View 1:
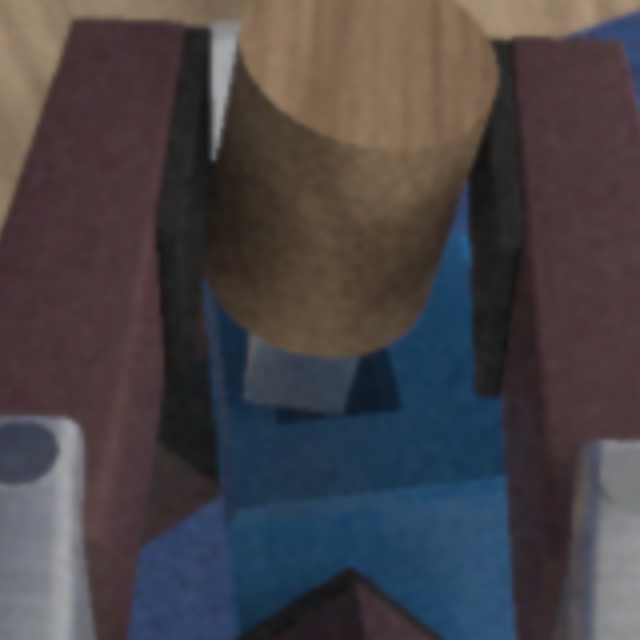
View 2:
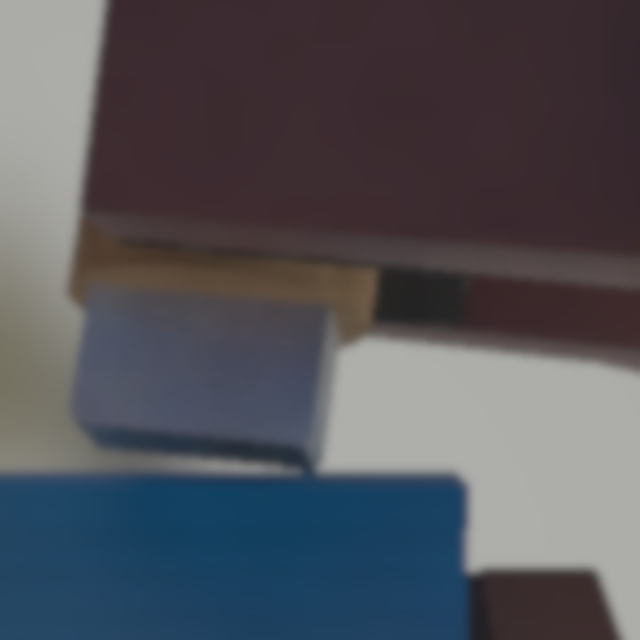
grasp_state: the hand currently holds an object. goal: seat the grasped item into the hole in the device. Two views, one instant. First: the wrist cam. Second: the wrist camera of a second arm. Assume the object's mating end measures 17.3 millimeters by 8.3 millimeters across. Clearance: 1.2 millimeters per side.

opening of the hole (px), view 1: (324, 339)
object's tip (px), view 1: (297, 335)
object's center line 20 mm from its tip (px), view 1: (339, 169)
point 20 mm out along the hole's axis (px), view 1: (317, 156)
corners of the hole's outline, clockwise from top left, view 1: (253, 276), (367, 263), (403, 410), (276, 425)
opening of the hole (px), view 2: (183, 473)
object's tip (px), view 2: (196, 447)
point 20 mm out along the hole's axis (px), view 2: (183, 196)
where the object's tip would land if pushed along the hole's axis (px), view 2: (196, 472)
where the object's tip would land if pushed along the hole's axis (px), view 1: (297, 350)

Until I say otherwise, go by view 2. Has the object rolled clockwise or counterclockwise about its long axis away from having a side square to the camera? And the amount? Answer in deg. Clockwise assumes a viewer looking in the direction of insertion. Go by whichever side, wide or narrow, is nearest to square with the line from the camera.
clockwise, 11°

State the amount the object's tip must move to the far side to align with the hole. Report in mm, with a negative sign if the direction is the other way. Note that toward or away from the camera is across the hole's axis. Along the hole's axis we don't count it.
2.5

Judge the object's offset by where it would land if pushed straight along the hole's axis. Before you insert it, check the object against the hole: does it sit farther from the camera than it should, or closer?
Closer

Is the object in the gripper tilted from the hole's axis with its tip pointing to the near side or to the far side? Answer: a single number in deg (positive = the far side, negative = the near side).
-11

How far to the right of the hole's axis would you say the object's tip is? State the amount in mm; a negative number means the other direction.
1.0

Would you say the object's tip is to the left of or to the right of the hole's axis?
right

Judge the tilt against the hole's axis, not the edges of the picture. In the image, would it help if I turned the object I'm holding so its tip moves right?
Yes

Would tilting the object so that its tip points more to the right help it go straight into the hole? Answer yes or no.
yes

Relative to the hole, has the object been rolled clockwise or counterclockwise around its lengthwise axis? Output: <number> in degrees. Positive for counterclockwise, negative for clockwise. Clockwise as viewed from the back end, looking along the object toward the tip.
-9
